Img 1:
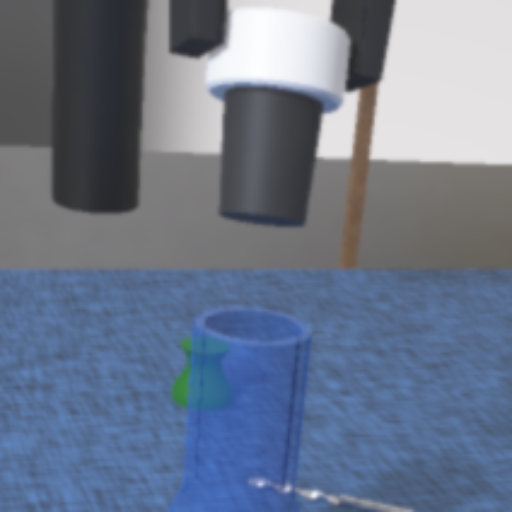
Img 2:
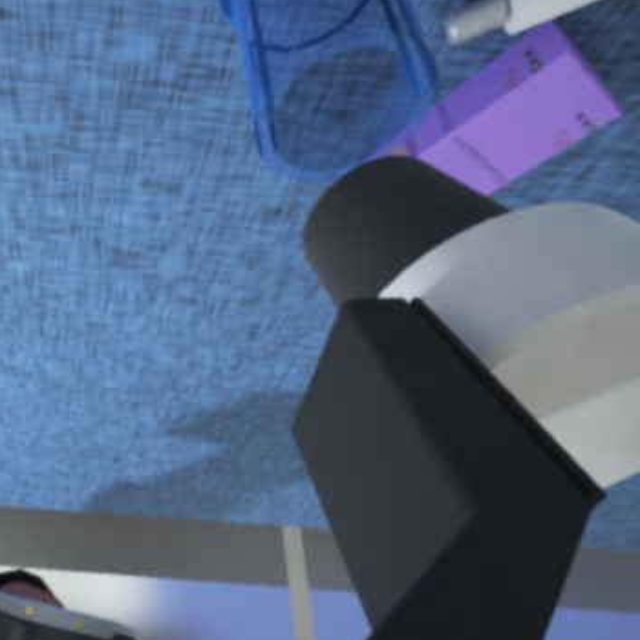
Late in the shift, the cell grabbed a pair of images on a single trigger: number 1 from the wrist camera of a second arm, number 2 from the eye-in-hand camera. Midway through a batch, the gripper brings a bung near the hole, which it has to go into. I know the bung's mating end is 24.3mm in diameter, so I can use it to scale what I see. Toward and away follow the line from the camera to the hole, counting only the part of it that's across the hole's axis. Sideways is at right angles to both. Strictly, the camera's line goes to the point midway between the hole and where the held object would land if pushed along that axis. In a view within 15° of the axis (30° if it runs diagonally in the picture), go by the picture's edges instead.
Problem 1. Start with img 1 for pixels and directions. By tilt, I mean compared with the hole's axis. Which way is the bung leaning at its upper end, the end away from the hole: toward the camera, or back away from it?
Back away from it

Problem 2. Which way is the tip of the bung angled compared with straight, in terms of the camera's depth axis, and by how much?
Toward the camera, 20°
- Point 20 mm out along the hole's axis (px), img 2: (361, 191)
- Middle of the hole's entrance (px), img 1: (252, 325)
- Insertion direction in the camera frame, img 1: [-0.11, 0.87, 0.48]
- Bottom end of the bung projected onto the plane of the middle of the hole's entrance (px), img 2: (342, 116)
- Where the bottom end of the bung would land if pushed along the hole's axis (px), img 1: (253, 325)
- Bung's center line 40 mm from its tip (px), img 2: (540, 390)
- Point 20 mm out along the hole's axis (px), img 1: (259, 248)
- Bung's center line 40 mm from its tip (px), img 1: (278, 51)
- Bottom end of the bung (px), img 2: (370, 222)
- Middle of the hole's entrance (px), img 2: (341, 116)
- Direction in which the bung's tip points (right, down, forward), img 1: [-0.11, 0.98, 0.15]
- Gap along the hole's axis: 27.1 mm
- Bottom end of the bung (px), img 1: (262, 219)
